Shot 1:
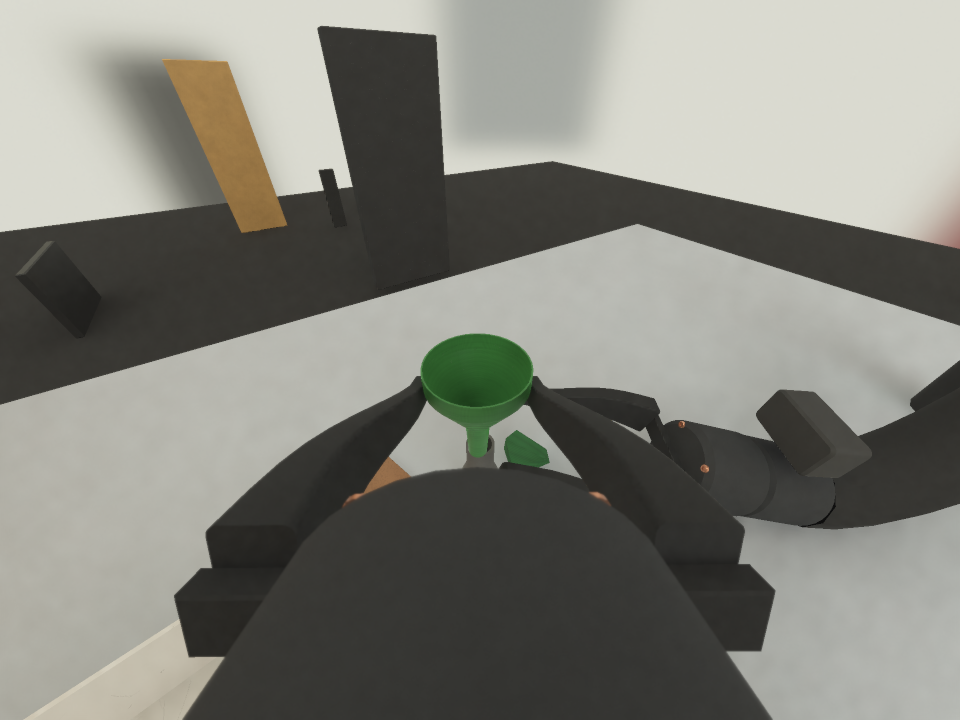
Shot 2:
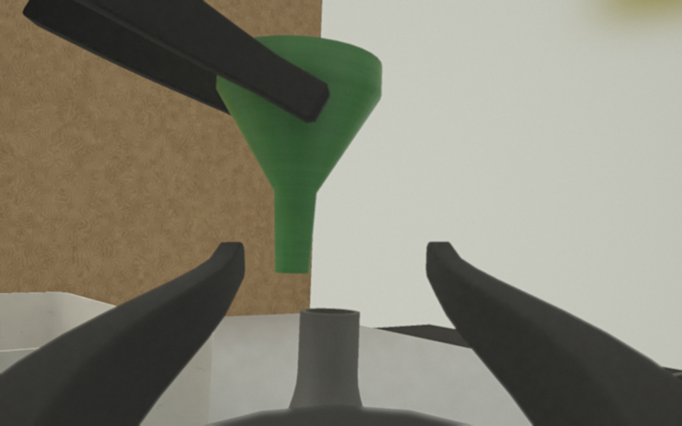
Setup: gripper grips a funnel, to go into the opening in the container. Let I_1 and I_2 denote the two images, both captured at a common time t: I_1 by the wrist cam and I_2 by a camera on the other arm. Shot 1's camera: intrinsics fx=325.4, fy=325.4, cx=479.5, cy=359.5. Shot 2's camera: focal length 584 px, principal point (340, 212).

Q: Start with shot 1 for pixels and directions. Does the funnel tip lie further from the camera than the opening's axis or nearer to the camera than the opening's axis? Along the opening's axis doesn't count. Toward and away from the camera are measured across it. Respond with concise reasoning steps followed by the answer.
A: Shot 1: leading end at (477, 449), opening at (480, 443)
Shot 2: leading end at (292, 272), opening at (330, 311)
Let g be the gap along the axis, d the offset away from shot 1's camera, and s the offset to the right in shot 1
s ≈ -1.6 mm
In shot 1 it looks -3.6 mm out along the axis: 0.58 g + 0.81 d = -3.6
In shot 2 it looks 11.9 mm out along the axis: 0.99 g - 0.11 s = 11.9
Solving: g = 11.8 mm, d = -12.9 mm
Answer: Nearer
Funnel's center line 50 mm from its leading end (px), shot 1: (477, 393)
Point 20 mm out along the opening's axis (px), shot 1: (480, 424)
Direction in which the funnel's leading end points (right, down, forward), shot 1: [0.00, 0.76, 0.64]
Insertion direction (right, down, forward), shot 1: [0.00, 0.76, 0.64]
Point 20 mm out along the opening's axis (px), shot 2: (332, 249)
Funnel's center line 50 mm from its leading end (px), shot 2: (298, 122)
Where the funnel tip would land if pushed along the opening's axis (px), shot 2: (290, 309)
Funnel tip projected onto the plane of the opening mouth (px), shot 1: (477, 460)

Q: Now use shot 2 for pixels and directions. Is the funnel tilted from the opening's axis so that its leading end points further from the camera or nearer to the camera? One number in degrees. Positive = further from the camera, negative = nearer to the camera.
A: 0

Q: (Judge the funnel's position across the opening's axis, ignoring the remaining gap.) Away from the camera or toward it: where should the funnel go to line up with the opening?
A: Toward it
